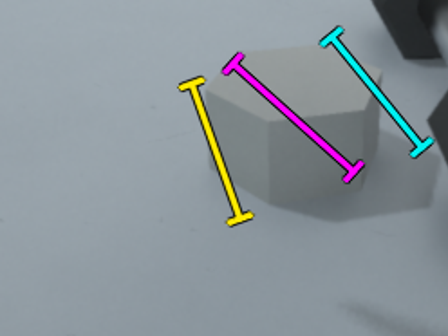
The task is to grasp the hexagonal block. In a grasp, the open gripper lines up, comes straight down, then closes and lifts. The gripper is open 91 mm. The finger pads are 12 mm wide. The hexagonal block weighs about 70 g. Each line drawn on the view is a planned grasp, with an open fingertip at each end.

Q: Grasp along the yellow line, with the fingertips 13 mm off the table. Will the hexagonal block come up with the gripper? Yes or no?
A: No
